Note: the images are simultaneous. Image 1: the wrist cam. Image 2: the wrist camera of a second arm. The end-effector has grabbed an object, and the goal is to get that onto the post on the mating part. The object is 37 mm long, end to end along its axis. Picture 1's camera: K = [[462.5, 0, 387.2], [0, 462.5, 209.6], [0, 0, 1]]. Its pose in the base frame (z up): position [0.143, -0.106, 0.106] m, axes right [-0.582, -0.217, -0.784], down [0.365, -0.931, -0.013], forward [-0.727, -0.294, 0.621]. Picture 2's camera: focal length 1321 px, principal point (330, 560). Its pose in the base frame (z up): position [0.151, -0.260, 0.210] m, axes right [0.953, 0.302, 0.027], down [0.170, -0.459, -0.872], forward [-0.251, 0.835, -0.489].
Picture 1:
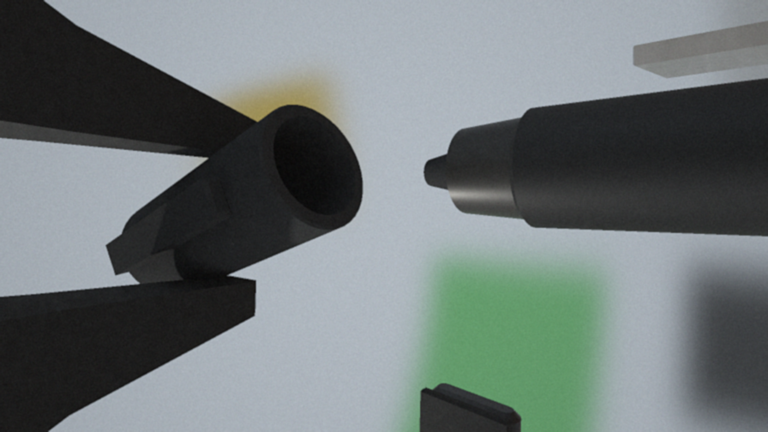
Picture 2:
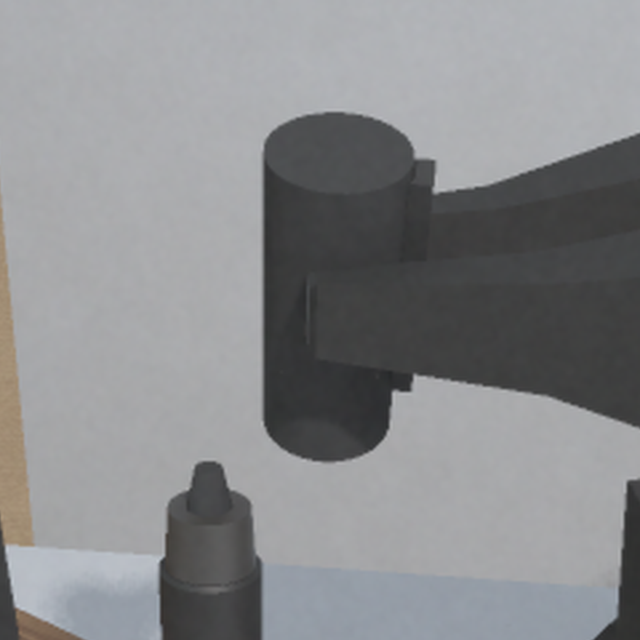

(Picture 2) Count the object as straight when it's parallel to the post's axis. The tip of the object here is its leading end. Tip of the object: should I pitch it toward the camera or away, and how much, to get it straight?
Toward, 19°

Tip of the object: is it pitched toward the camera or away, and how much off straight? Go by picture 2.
Away, 19°

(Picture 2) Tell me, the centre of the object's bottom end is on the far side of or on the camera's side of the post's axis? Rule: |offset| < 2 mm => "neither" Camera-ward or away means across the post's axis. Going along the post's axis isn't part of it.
neither

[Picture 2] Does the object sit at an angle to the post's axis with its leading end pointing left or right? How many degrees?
0°

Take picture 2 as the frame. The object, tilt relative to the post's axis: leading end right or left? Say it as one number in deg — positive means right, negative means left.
0

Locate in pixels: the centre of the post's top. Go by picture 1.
(431, 172)

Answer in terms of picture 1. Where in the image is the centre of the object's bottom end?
(317, 165)

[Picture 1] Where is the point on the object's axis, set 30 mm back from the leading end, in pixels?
(192, 235)

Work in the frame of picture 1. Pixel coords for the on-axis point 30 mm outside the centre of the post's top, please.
(285, 179)

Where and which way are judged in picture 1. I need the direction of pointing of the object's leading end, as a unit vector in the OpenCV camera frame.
[0.74, -0.31, -0.60]

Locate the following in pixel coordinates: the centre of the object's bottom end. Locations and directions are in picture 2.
(326, 420)

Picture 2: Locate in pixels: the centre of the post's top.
(208, 467)

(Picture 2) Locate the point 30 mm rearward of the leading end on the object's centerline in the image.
(336, 210)

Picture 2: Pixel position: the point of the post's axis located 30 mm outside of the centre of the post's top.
(203, 228)

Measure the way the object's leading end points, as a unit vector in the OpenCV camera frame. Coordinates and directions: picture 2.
[-0.04, 0.67, 0.74]

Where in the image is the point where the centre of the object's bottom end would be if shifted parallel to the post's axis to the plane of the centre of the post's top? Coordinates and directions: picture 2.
(325, 465)

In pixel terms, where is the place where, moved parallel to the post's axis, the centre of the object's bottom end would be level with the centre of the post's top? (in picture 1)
(357, 162)
